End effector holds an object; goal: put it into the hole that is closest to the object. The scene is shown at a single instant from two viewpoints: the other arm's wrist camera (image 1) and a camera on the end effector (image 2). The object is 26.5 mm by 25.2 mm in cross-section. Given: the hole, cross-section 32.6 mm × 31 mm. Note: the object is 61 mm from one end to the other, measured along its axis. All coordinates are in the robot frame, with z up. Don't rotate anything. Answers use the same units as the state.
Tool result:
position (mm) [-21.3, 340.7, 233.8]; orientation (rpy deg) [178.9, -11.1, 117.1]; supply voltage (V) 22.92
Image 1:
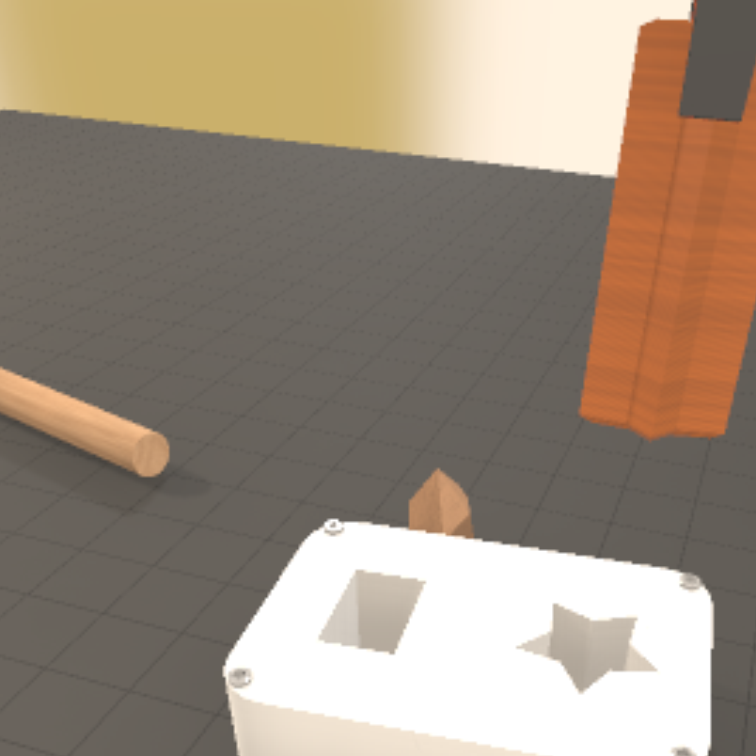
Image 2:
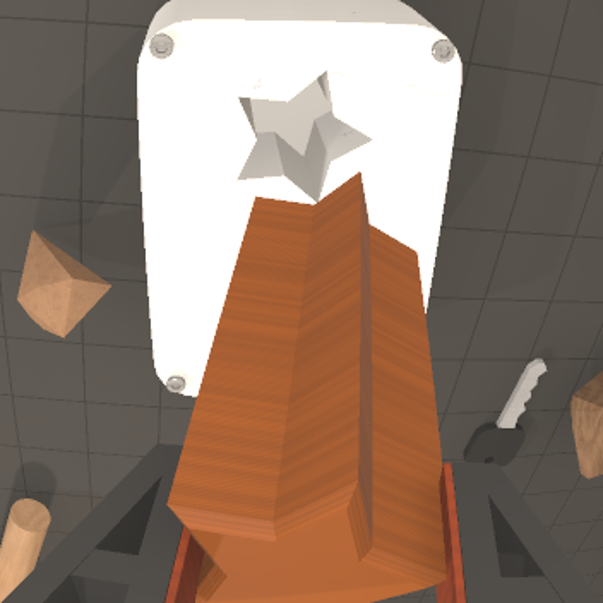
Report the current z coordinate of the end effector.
233.8 mm
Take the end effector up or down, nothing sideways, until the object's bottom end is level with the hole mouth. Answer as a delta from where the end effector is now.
[0.0, 0.0, -52.9]
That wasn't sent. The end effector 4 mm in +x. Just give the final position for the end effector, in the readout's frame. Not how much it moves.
[-17.3, 340.7, 233.8]
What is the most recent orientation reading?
[178.9, -11.1, 117.1]
